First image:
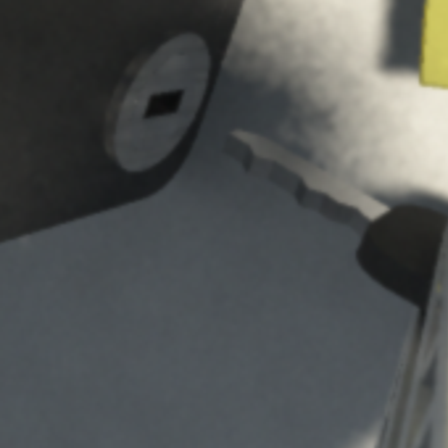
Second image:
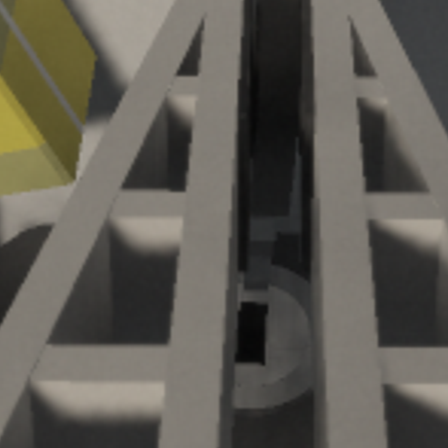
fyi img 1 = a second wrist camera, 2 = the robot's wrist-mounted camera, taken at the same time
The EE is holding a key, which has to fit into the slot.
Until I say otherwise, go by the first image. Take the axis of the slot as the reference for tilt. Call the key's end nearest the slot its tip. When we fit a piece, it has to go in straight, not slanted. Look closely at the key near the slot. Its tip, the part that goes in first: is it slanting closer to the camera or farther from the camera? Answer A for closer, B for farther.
A
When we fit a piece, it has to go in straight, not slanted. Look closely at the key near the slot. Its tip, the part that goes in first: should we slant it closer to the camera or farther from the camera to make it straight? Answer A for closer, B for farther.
B
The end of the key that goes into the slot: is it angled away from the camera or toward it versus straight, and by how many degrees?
Toward the camera, 2°
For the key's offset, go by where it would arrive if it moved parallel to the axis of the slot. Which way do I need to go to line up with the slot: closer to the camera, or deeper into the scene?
Closer to the camera.
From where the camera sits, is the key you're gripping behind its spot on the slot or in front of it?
Behind
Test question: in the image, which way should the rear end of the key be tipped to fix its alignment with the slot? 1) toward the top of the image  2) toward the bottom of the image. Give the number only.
1
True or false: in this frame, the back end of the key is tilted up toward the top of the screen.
False
